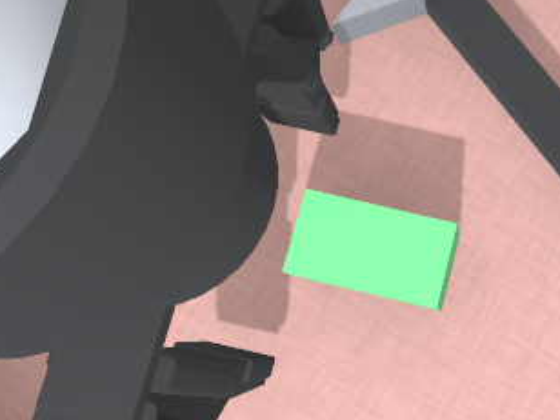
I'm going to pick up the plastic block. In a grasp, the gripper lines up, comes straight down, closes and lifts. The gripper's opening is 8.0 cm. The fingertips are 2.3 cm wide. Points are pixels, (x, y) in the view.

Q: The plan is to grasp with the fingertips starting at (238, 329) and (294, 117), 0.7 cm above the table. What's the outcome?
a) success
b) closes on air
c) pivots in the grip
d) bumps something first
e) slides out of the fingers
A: b
